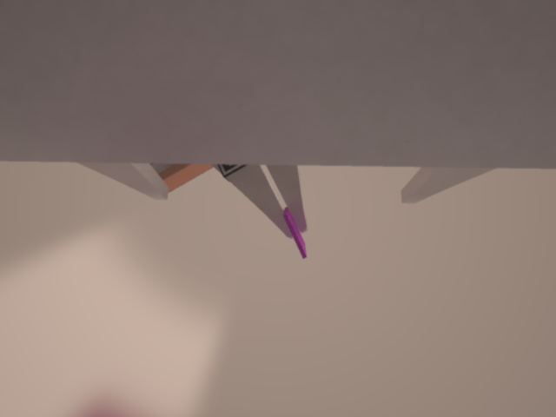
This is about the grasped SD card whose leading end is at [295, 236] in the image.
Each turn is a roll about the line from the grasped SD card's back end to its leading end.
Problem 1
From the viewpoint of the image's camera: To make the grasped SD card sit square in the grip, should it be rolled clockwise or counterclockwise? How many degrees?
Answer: Counterclockwise, 4 degrees
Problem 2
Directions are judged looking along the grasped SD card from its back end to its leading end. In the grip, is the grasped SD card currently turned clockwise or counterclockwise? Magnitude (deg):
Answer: Counterclockwise, 4 degrees
